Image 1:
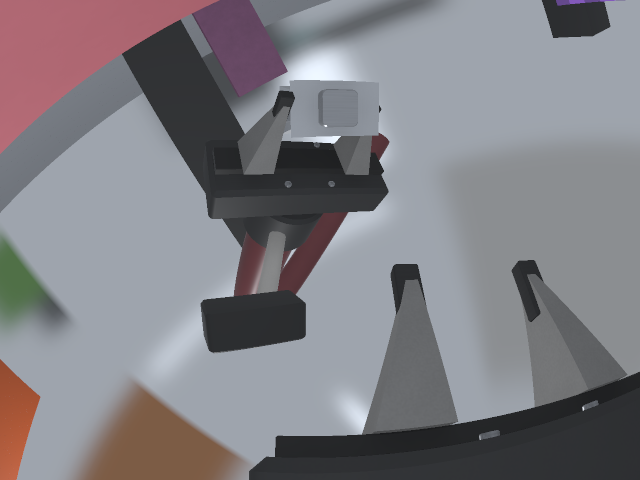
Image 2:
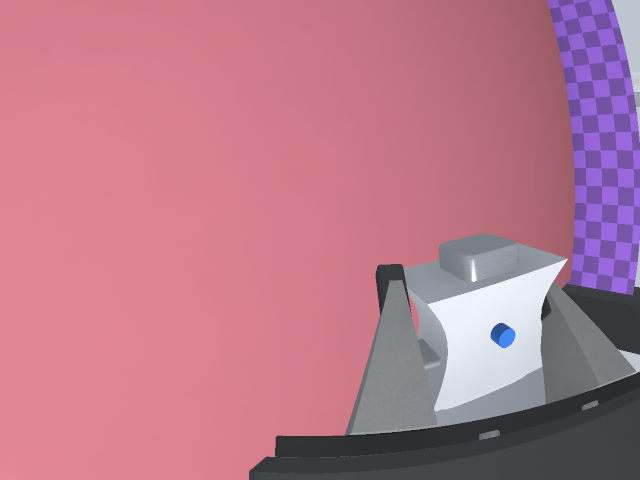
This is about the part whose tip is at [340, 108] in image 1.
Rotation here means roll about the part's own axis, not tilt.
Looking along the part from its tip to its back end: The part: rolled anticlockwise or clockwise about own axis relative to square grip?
Anticlockwise
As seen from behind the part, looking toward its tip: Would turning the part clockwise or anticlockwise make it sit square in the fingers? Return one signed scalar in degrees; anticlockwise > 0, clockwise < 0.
6
